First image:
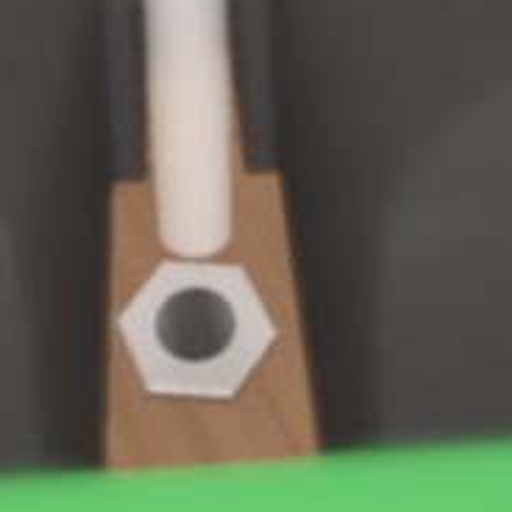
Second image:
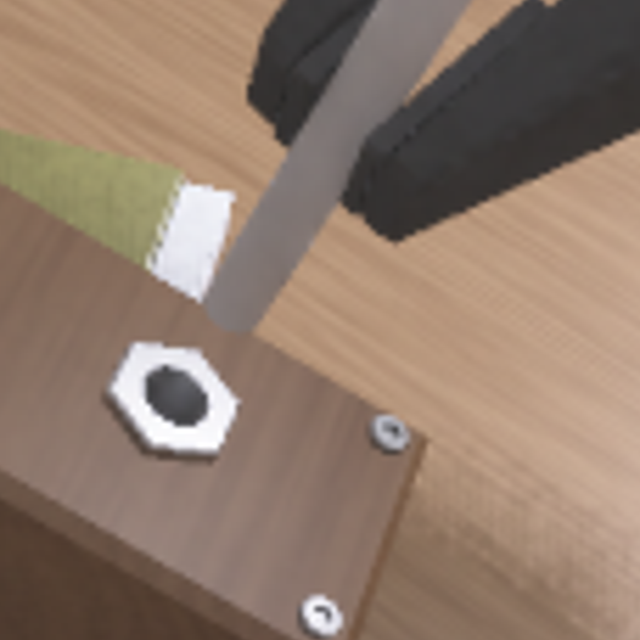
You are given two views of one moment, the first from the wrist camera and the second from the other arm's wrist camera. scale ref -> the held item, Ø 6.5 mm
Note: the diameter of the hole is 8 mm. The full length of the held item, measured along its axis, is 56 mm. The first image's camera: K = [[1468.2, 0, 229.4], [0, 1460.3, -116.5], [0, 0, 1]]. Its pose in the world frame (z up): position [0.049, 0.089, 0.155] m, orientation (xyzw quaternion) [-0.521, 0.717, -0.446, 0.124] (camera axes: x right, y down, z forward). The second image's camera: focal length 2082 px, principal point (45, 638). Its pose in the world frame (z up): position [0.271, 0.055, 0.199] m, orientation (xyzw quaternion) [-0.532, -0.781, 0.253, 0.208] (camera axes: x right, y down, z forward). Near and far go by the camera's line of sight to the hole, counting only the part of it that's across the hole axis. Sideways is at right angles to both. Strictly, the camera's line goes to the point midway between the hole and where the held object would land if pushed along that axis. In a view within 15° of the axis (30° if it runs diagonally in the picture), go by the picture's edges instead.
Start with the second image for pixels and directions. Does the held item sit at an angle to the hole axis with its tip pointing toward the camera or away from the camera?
Away

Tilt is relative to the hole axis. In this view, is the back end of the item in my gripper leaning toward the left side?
Yes

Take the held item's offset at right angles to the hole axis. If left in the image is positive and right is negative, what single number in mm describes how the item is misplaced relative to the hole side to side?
+0.7 mm

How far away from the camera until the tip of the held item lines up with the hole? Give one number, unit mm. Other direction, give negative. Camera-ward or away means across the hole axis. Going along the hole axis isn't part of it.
0.7

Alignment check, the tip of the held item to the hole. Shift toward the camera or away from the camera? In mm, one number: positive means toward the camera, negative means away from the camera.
-0.7
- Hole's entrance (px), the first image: (195, 323)
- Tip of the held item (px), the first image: (195, 227)
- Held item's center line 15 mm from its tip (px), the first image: (189, 110)
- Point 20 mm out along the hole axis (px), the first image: (188, 211)
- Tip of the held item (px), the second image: (233, 305)
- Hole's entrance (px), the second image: (176, 396)
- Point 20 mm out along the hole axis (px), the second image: (259, 281)
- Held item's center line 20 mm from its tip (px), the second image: (308, 186)
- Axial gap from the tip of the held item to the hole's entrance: 16.0 mm
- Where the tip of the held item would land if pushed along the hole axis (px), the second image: (168, 395)
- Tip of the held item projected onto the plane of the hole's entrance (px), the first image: (200, 315)

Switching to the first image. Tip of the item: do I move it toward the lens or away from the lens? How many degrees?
Away from the lens, 8°

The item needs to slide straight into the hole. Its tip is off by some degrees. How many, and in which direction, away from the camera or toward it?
8 degrees, toward the camera.
